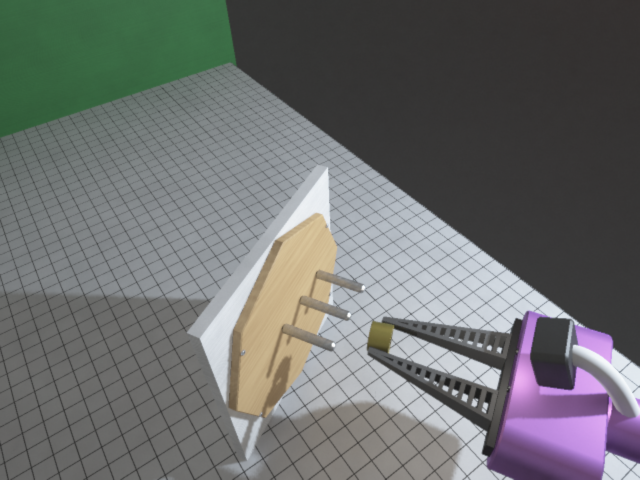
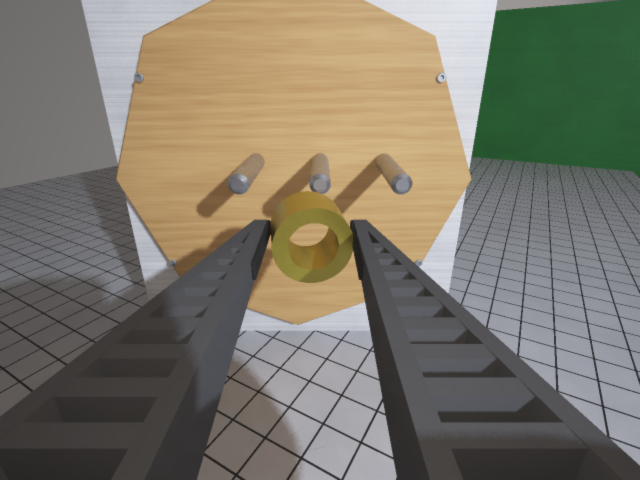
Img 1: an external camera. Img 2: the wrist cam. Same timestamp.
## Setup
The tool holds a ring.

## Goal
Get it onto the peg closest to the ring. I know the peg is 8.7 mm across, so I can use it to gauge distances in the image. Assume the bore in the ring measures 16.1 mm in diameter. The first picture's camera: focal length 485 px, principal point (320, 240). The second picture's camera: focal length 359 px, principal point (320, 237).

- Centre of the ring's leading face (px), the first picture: (369, 335)
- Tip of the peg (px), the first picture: (350, 317)
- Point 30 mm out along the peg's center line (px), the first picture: (383, 328)
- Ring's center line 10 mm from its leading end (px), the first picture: (381, 338)
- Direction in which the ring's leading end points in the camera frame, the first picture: [-0.96, -0.18, 0.22]
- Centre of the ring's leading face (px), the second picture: (306, 225)
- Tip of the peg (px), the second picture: (320, 185)
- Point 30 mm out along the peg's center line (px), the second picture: (319, 209)
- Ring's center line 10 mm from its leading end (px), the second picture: (310, 236)
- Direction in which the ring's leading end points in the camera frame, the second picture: [-0.15, -0.40, 0.90]
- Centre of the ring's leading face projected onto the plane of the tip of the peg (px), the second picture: (308, 207)
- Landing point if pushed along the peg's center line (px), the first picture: (348, 327)

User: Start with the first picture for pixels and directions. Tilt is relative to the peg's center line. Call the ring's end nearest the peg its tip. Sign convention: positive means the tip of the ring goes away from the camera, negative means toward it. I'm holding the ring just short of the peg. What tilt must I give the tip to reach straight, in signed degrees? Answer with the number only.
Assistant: 5.1

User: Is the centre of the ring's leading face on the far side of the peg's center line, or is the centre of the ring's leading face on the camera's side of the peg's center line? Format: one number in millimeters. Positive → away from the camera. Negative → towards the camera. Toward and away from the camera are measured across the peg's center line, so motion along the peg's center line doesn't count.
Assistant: +5.3

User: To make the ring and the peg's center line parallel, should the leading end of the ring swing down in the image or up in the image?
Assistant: Up
